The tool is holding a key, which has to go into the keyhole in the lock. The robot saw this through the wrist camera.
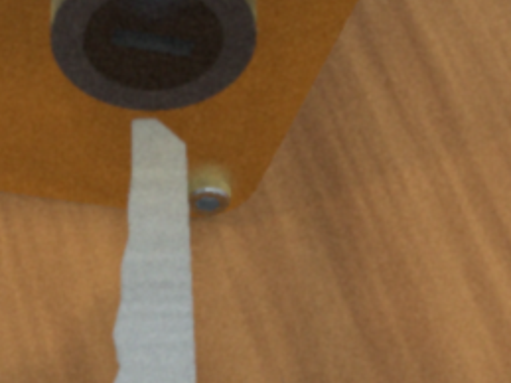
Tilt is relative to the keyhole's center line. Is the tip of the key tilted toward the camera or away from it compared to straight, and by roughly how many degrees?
Toward the camera, 2°

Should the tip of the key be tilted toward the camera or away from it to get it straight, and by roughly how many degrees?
Away from the camera, 2°

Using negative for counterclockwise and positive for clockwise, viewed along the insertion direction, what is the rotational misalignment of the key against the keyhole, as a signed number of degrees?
-14°

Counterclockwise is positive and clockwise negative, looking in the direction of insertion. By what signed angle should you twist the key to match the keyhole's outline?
-14°

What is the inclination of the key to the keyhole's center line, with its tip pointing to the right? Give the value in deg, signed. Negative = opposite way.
-1

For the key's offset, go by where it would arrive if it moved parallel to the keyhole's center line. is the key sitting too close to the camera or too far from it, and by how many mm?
too far from the camera, 3.1 mm
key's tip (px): [144, 125]
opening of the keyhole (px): [153, 41]
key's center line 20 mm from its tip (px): [148, 310]
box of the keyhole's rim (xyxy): [110, 27, 195, 56]
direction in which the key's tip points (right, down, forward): [0.00, -0.91, 0.42]
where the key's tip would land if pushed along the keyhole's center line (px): [144, 65]
